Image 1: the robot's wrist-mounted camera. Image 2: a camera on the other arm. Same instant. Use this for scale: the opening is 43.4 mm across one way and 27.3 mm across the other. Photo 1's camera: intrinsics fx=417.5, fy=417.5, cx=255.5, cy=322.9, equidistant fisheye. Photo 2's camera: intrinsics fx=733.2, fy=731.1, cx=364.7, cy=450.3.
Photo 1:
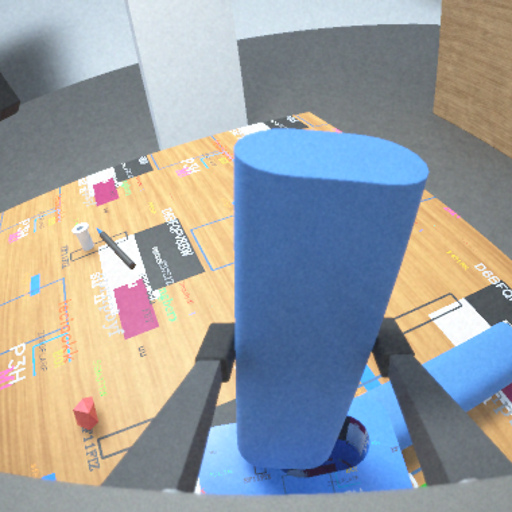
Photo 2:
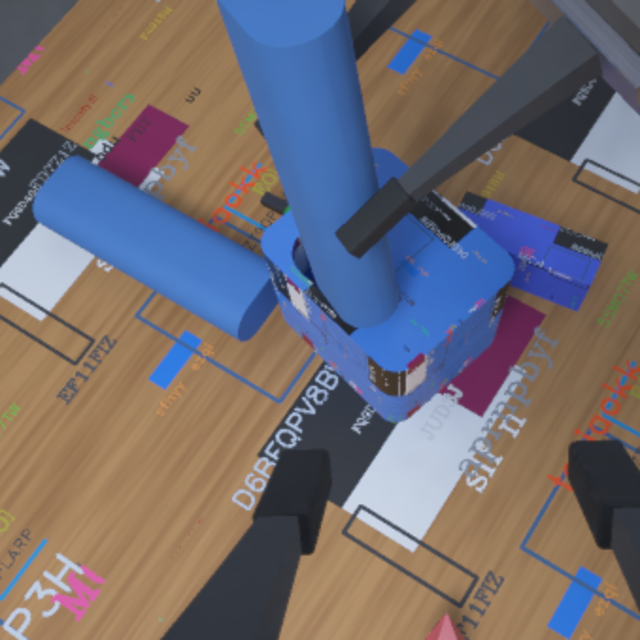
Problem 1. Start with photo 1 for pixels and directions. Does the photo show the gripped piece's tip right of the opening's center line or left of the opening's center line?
Left

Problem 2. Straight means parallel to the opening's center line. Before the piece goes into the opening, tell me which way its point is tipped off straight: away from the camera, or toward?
Toward

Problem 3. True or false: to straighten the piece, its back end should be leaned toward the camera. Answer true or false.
true

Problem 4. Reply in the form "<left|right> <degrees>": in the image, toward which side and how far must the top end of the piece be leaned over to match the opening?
left 7.4

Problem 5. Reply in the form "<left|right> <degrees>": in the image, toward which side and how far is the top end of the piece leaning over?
right 7.4

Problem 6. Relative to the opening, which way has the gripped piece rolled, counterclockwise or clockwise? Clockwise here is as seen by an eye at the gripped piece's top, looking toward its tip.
Clockwise

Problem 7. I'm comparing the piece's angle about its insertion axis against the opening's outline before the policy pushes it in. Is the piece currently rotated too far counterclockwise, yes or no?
No.

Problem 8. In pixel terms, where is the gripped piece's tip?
x=285, y=442

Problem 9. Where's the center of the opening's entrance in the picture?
x=321, y=445

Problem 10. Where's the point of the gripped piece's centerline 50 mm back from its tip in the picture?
x=298, y=374

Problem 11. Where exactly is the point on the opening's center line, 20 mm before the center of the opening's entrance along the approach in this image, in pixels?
x=323, y=424

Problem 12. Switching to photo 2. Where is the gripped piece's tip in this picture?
x=356, y=287

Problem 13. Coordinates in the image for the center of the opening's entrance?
x=337, y=264

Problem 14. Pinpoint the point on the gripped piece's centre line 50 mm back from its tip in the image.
x=334, y=203

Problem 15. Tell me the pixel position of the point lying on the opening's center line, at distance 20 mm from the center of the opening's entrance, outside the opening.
x=333, y=236

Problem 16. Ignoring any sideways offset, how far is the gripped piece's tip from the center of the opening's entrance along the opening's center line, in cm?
0.4 cm

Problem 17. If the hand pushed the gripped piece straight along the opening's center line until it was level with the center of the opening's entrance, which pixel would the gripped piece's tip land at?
x=357, y=292

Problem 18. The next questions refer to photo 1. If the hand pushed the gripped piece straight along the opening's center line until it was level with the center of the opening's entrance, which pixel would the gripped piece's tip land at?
x=285, y=445

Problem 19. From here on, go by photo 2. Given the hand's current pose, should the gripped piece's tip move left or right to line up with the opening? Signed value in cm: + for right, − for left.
-0.7

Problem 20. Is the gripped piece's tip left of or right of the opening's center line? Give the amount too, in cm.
Right, 0.7 cm
